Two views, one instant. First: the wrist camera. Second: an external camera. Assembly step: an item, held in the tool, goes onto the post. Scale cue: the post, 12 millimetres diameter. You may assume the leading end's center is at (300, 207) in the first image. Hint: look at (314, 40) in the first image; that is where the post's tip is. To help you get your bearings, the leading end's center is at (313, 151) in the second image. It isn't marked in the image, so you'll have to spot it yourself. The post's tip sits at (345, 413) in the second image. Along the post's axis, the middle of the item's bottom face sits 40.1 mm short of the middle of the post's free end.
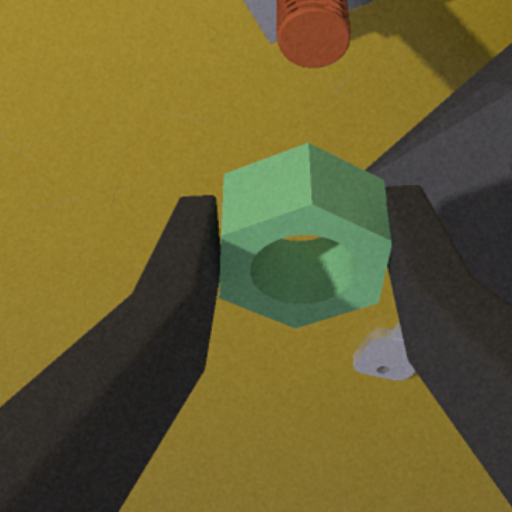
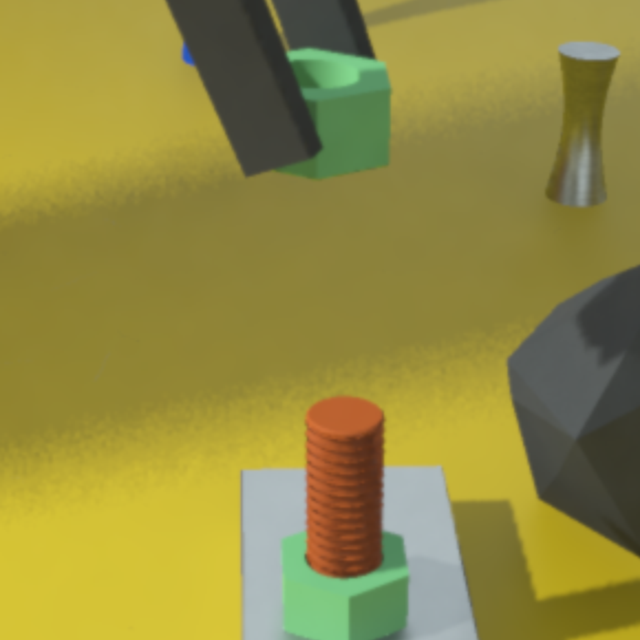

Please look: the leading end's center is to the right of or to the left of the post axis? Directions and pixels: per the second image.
Left

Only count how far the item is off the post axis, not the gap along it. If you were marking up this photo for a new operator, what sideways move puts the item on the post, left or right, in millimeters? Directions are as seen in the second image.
Right, 4.5 mm

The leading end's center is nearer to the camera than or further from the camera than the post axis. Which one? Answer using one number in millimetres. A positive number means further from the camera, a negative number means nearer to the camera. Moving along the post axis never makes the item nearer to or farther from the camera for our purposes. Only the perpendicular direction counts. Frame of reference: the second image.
-1.7

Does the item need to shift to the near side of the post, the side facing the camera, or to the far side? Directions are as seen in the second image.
far

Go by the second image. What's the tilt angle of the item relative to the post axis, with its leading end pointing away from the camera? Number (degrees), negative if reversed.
0

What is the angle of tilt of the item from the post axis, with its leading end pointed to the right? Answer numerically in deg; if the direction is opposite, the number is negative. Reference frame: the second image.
0

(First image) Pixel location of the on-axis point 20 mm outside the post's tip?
(319, 122)

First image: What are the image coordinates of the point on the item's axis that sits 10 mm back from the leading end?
(303, 269)

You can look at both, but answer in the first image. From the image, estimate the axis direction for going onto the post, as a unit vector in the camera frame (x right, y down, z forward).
[-0.02, -0.69, 0.72]

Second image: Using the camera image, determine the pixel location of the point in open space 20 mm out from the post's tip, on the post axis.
(346, 287)

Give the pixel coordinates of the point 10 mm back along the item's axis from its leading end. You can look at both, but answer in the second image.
(313, 75)

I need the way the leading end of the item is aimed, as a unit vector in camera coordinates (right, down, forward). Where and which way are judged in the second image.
[-0.05, 0.83, 0.56]

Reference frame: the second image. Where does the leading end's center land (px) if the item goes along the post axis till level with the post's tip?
(314, 418)

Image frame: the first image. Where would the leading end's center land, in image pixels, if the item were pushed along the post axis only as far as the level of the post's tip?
(293, 22)
